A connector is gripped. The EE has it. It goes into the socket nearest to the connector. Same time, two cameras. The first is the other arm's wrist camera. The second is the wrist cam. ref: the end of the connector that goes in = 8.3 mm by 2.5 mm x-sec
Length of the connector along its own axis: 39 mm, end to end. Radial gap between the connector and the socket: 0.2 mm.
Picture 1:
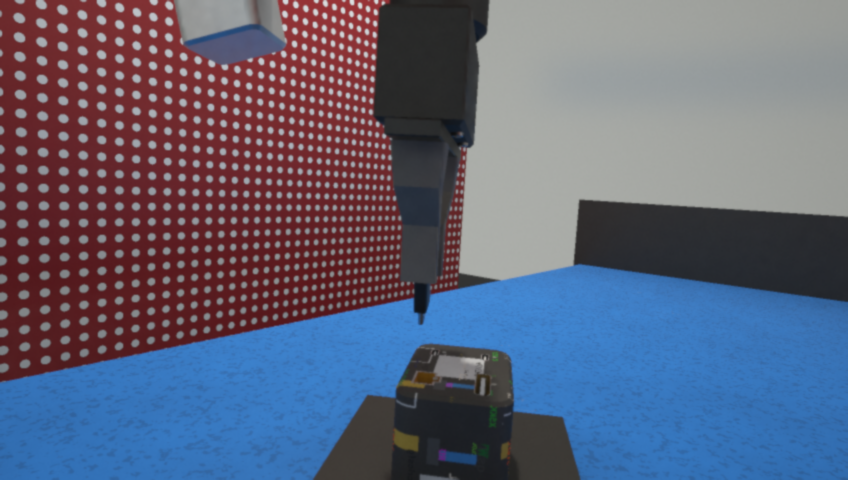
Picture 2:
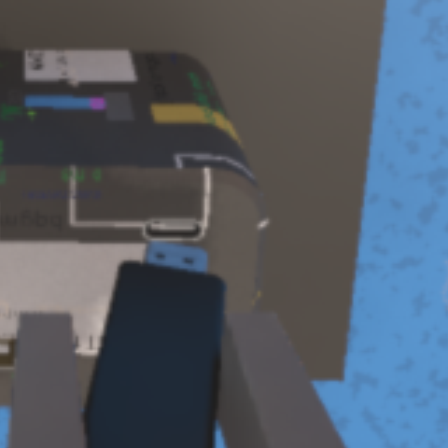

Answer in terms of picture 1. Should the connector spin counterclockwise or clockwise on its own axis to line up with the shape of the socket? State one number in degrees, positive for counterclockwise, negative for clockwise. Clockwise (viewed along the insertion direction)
0

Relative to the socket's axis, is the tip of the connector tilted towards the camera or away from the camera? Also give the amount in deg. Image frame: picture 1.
away, 14°

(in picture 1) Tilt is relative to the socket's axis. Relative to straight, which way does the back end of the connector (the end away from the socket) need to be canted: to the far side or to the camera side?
Far side

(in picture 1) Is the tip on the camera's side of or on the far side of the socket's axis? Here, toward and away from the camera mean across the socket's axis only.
camera's side

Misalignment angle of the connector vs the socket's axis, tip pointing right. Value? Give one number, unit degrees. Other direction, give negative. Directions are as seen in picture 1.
1

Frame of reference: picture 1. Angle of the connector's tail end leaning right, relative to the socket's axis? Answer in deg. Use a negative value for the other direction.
-1

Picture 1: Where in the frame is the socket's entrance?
(434, 352)

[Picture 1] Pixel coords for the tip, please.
(421, 320)

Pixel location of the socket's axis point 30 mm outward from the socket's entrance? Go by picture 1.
(439, 287)

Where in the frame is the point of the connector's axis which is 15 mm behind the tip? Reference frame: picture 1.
(422, 290)

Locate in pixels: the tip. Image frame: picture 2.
(176, 251)

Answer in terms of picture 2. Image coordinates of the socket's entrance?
(173, 230)

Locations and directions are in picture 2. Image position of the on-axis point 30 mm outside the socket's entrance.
(211, 382)

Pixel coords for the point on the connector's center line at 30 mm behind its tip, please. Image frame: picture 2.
(149, 426)

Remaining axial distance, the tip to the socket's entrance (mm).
14 mm

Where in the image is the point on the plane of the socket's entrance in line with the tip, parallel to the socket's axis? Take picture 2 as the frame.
(161, 190)

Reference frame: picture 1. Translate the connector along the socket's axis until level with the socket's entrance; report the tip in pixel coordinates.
(419, 352)
